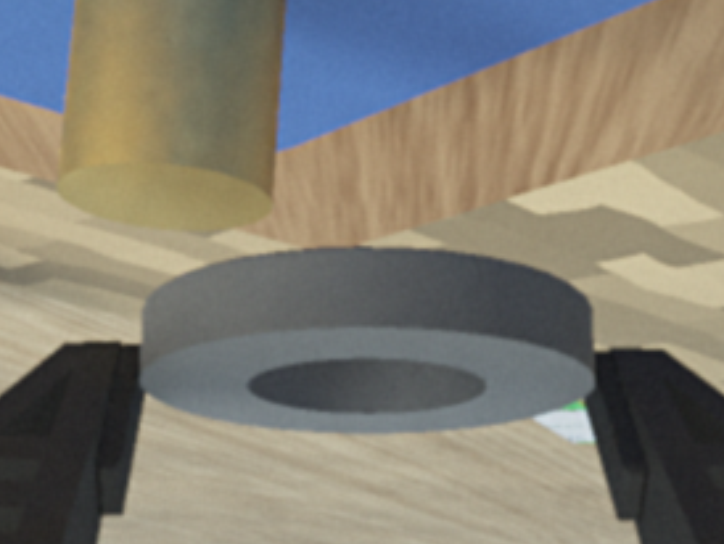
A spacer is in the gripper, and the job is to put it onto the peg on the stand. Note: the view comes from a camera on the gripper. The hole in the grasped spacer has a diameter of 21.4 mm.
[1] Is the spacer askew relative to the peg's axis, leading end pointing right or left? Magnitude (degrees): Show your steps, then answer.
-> Leading end at (367, 316)
10 mm back along its center line: (366, 424)
If it were straight, that would be at (361, 424)
The difference has a component of 5.2 px right
At about 11.2 px/mm, that's 5.2 / 11.2 = 0.5 mm
Its back end leans asin(0.5 / 10) = 3° that way, so its leading end points left
=> Left, 3°
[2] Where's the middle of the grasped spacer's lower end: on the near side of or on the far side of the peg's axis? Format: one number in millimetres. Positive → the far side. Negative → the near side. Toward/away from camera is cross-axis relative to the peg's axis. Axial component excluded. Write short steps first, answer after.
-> Leading end at (367, 316), peg at (165, 198)
Gap along the axis ≈ 8.7 mm
Pushed straight on, it lands at (372, 224)
Its miss has a component of 10.2 px to the far side
Scale that way ≈ 3.33 px/mm
Offset = 10.2 / 3.33 = 3.1 mm
=> 3.1
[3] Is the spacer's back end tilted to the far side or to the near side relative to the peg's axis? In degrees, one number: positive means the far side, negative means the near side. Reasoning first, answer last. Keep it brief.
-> Leading end at (367, 316)
10 mm back along its center line: (366, 424)
If it were straight, that would be at (361, 424)
The difference has a component of 0.8 px to the near side
At about 2.09 px/mm, that's 0.8 / 2.09 = 0.4 mm
Its back end leans asin(0.4 / 10) = 2° that way, so its leading end points to the far side
=> -2
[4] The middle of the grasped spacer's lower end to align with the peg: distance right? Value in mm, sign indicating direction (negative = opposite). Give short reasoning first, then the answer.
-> Leading end at (367, 316), peg at (165, 198)
Gap along the axis ≈ 8.7 mm
Pushed straight on, it lands at (372, 224)
Its miss has a component of 207.8 px right
Scale that way ≈ 11.08 px/mm
Offset = 207.8 / 11.08 = 18.8 mm
=> -18.8
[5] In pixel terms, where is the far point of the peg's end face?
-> (169, 230)
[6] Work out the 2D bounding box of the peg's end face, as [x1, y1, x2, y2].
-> [56, 162, 272, 230]
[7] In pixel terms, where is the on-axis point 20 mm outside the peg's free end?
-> (147, 419)
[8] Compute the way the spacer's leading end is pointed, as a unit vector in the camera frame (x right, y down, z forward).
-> [0.01, -0.97, 0.24]
